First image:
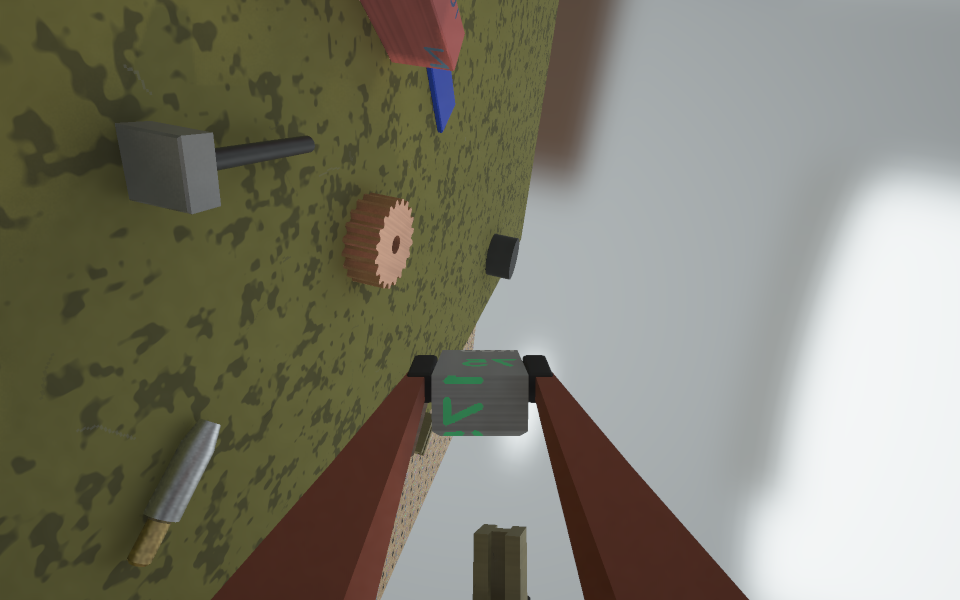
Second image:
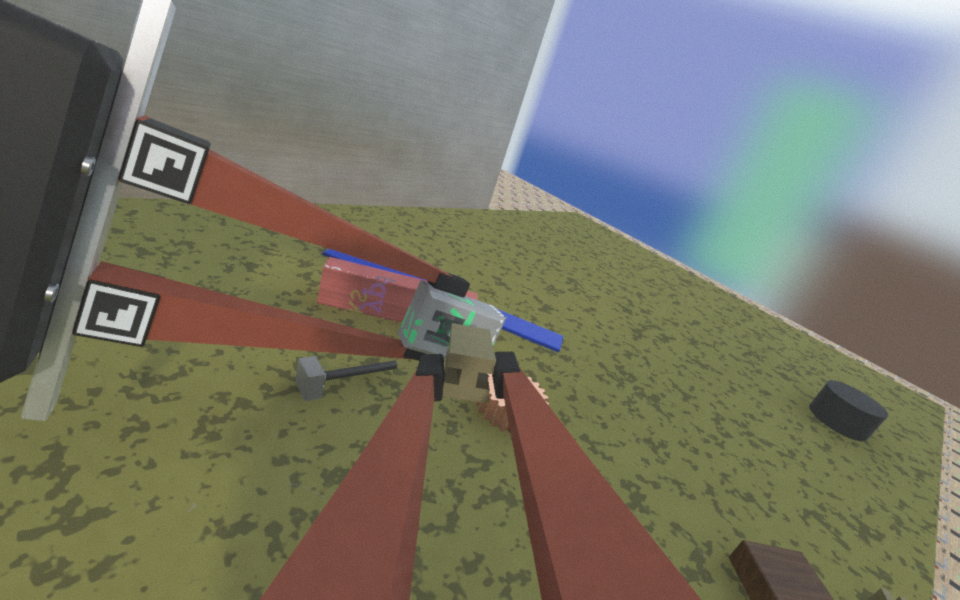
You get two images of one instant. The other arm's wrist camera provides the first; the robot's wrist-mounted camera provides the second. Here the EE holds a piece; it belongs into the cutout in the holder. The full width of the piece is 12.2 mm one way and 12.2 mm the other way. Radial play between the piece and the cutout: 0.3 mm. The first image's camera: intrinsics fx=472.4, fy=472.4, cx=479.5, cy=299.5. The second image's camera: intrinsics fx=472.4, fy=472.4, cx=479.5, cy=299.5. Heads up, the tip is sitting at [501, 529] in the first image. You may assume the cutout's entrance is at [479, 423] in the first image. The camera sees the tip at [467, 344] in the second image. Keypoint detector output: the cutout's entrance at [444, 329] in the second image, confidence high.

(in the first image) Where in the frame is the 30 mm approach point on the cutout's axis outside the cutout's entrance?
[479, 529]

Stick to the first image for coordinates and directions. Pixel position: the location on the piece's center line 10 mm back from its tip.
[500, 570]

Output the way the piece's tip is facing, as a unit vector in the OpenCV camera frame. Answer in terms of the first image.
[0.01, -0.97, 0.25]

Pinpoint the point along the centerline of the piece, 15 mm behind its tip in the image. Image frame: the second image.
[468, 360]

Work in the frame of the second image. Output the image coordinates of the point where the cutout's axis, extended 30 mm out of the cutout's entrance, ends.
[468, 364]

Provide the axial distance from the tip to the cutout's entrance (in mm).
28.6

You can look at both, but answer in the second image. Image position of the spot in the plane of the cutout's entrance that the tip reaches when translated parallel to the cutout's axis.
[444, 314]

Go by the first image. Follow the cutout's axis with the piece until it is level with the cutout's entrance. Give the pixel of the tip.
[501, 426]

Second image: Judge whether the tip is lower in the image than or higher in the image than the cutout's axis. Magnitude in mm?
6.4 mm higher

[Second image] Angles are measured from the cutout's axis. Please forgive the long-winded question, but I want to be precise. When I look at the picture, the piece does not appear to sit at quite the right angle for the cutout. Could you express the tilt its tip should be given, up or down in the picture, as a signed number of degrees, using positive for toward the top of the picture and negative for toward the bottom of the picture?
+7°

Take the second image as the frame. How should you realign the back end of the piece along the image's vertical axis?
Tilt it down

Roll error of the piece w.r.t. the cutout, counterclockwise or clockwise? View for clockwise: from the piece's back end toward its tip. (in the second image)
Counterclockwise

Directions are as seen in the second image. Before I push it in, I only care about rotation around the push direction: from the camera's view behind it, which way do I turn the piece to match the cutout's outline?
Clockwise

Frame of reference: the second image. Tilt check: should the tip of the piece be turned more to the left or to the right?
left

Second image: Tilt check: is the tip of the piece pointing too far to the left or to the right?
right

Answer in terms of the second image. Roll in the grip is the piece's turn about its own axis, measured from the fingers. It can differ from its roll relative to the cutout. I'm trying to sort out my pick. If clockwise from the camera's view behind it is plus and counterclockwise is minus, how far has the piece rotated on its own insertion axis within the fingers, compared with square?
12°

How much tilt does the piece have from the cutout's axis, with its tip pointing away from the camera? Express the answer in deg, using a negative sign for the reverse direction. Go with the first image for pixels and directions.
19

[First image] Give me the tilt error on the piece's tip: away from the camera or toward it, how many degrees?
Away from the camera, 19°
